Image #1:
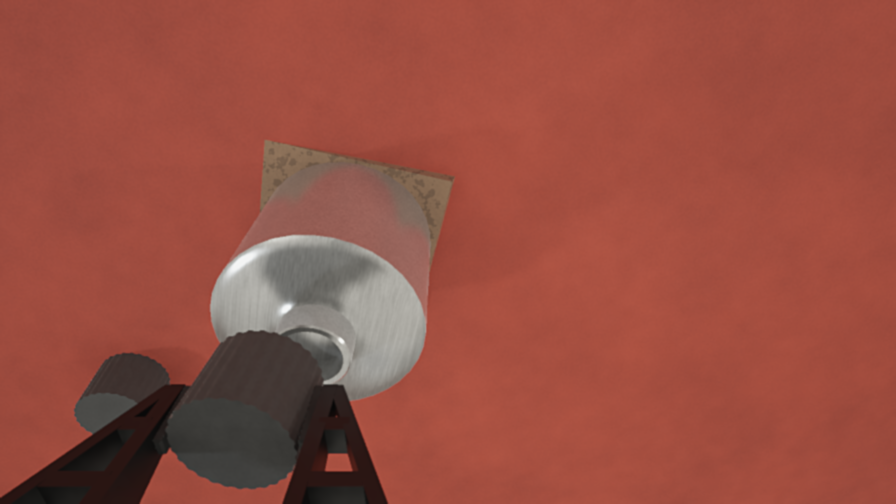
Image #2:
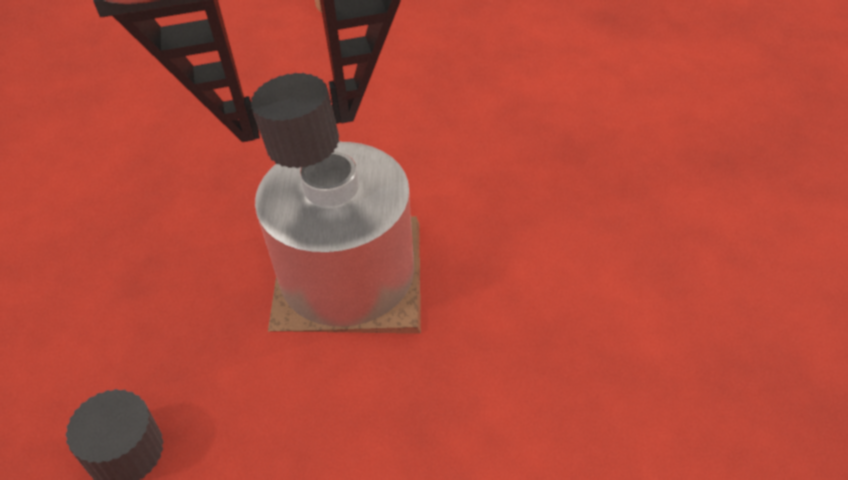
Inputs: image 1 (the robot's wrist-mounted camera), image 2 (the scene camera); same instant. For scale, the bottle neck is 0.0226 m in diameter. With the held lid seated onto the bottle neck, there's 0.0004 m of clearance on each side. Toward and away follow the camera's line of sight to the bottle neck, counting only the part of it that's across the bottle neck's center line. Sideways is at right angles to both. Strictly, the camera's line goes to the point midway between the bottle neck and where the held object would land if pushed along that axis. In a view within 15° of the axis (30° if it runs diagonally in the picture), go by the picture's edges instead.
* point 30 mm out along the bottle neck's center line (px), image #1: (280, 449)
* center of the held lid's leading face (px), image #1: (268, 374)
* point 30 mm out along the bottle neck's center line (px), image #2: (316, 109)
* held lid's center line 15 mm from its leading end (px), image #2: (294, 112)
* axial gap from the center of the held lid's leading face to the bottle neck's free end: 11.4 mm
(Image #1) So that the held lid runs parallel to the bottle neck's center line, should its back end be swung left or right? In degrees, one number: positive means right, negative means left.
4.1
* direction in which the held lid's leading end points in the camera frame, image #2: [0.10, 0.66, 0.75]
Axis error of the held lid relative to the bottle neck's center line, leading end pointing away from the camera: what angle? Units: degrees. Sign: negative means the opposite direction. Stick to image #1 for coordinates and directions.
0.8
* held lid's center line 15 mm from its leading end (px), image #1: (245, 420)
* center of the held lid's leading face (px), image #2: (303, 143)
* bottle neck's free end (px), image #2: (328, 169)
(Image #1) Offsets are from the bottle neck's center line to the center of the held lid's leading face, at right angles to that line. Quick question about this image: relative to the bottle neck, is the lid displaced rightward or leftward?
It's displaced leftward.
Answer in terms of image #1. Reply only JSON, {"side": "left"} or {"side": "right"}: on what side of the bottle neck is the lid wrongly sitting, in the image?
{"side": "left"}
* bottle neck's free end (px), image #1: (309, 358)
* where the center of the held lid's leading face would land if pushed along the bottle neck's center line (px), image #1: (280, 344)
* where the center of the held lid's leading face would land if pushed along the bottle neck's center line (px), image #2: (307, 165)
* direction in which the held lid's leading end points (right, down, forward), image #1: [0.06, -0.49, 0.87]
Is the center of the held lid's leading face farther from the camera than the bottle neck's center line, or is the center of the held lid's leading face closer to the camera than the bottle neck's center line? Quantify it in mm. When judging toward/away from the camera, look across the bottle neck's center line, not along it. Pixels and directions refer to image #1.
1.7 mm closer
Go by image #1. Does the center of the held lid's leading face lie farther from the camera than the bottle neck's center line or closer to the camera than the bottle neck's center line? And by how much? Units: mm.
1.7 mm closer
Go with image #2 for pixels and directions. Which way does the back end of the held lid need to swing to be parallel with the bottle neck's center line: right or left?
right
